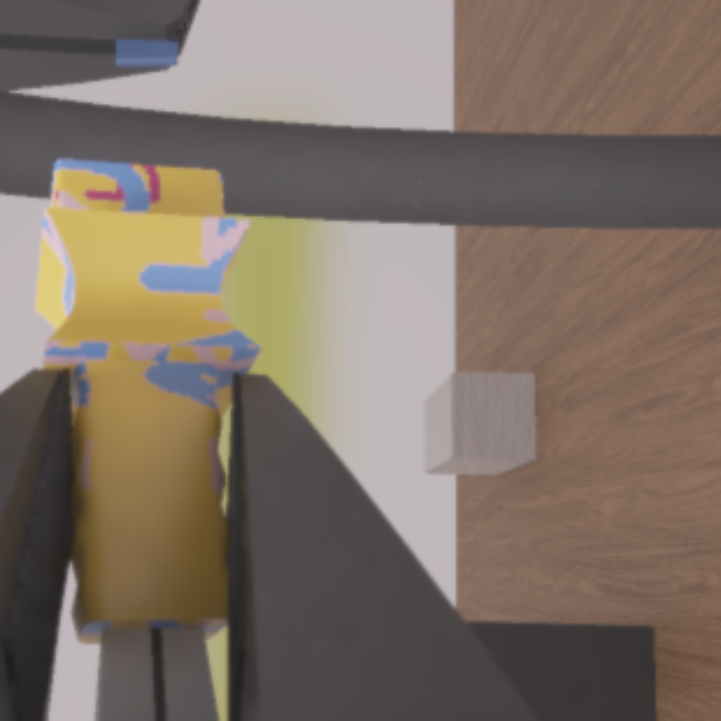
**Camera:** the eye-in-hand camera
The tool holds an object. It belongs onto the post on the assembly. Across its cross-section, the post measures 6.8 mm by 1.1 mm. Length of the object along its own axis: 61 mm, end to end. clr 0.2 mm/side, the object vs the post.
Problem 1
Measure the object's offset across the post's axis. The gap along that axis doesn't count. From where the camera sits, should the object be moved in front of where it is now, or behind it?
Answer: behind

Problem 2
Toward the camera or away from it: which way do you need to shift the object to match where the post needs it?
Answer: Away

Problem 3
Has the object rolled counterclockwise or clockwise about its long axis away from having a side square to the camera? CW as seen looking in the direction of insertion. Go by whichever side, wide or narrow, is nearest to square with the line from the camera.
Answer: Clockwise

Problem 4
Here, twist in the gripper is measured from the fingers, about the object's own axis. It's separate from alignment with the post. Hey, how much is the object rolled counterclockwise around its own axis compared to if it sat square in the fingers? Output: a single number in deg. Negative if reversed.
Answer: -11

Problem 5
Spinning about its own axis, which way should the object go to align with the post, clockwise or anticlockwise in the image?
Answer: It should go anticlockwise.

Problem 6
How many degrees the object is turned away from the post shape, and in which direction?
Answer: 11° clockwise

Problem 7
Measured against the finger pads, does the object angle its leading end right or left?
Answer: Left

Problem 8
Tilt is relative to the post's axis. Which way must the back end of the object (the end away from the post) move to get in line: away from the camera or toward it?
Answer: Away from the camera

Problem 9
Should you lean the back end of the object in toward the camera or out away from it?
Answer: away
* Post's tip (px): x=146, y=64
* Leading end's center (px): x=132, y=195
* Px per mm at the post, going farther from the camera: 6.1
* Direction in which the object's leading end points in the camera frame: [-0.06, -0.94, 0.32]
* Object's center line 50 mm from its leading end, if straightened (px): x=124, y=683
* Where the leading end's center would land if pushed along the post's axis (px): x=135, y=51
